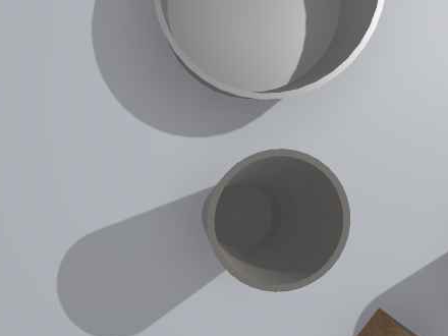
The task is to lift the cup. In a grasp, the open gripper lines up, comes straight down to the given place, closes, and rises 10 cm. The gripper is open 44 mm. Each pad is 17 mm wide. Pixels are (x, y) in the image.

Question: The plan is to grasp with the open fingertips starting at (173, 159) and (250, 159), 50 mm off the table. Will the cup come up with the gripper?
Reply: No
